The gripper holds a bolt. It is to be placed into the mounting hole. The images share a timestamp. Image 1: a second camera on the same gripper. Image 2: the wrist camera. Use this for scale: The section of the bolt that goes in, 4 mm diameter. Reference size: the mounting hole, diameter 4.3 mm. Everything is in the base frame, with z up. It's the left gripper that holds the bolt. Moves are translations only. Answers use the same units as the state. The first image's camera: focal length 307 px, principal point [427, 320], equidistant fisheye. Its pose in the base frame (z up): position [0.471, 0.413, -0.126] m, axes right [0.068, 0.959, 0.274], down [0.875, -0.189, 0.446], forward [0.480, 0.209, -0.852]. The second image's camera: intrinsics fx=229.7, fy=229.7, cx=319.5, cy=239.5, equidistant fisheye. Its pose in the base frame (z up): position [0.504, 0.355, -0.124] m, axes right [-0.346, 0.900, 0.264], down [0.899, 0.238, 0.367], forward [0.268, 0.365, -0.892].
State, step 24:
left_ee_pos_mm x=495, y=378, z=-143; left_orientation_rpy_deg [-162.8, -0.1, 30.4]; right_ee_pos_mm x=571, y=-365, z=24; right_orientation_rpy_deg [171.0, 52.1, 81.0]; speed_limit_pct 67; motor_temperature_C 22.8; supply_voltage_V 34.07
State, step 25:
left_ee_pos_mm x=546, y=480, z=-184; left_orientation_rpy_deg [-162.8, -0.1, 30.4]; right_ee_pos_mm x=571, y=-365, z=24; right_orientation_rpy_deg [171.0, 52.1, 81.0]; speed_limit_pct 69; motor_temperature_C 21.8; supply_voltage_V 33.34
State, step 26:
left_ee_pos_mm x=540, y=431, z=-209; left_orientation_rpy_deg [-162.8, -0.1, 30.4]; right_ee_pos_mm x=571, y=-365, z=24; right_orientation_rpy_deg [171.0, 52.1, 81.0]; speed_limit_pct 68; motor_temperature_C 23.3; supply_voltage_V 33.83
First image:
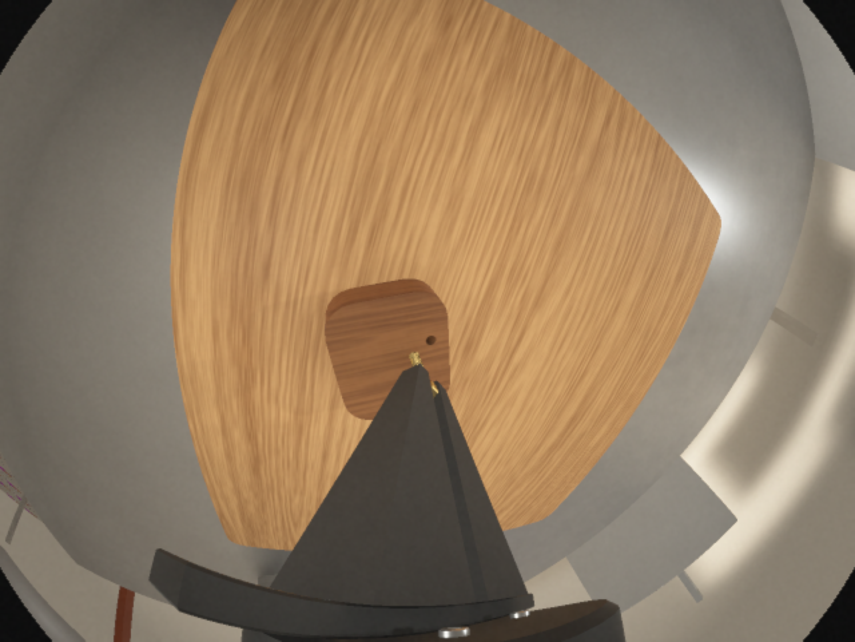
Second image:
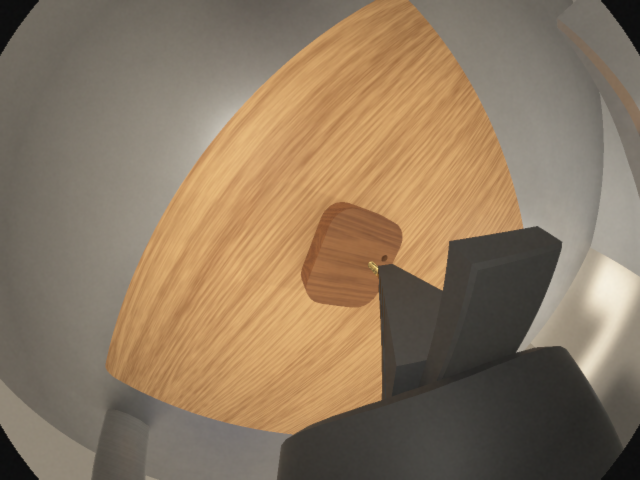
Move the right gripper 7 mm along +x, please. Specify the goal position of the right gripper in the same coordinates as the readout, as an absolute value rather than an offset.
x=578, y=-365, z=24
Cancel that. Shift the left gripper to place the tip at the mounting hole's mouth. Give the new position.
x=535, y=438, z=-209
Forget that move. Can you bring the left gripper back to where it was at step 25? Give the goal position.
x=546, y=480, z=-184
